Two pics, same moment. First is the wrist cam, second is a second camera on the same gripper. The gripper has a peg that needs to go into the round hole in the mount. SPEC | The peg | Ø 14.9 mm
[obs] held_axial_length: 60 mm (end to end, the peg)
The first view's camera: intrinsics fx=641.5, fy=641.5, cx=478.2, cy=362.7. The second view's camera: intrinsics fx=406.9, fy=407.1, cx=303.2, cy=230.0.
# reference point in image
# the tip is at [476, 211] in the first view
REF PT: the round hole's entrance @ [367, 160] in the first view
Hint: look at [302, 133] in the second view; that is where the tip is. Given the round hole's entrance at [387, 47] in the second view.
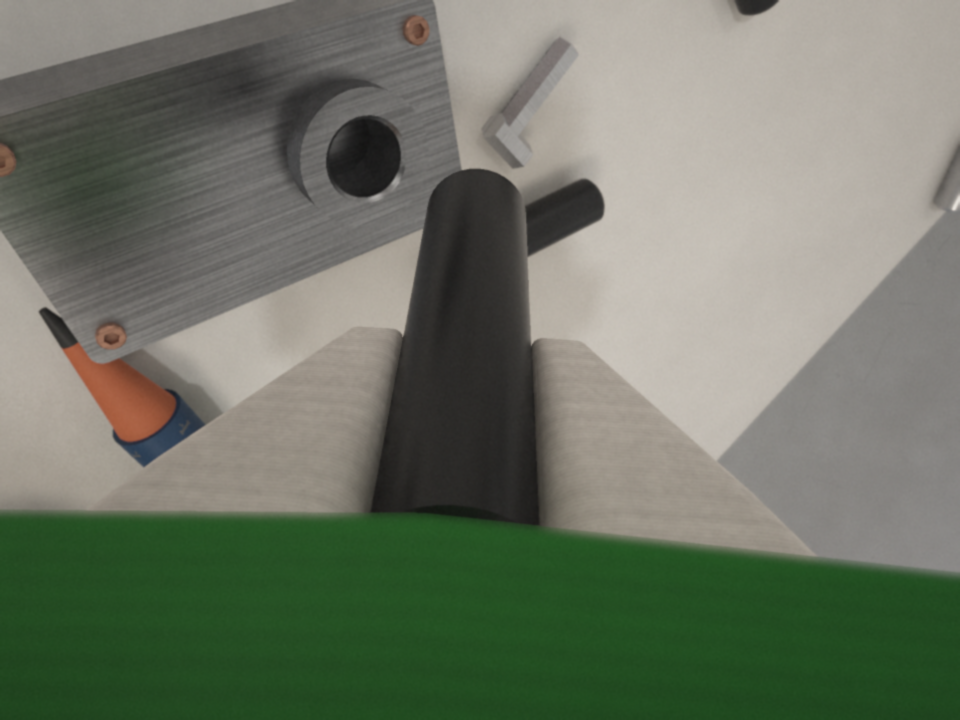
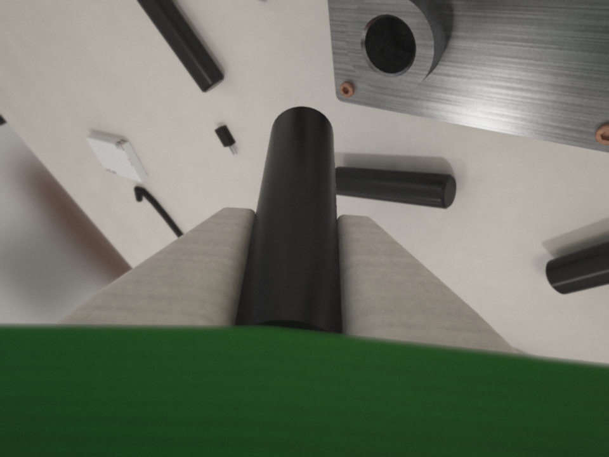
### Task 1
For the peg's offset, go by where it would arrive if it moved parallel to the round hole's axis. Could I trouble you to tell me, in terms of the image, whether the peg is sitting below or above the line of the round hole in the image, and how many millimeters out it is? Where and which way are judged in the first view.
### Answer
Above, 5 mm

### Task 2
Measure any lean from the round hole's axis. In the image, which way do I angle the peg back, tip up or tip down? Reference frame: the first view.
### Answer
Tip down

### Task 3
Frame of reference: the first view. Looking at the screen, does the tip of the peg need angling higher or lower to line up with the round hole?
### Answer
Lower
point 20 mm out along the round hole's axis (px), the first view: [413, 191]
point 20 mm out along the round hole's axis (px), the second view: [351, 75]
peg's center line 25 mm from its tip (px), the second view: [297, 197]
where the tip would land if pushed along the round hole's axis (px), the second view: [387, 63]
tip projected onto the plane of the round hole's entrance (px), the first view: [362, 138]

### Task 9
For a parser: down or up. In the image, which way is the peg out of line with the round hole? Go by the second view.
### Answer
down

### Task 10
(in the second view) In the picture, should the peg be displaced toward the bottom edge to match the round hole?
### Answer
No
